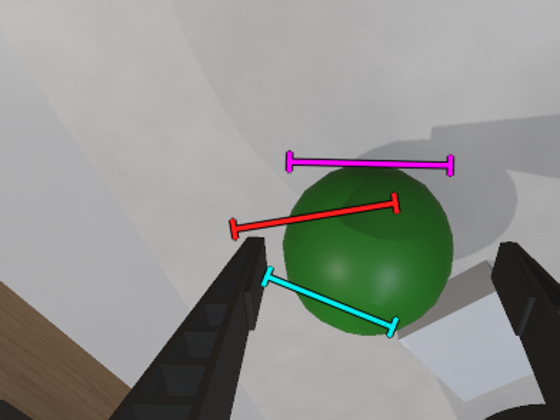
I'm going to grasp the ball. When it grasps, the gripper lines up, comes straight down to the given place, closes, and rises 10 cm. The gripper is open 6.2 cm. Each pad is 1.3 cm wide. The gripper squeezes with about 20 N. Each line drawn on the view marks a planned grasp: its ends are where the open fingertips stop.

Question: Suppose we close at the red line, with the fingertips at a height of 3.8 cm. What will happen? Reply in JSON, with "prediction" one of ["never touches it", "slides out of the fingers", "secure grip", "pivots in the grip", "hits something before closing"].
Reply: {"prediction": "hits something before closing"}
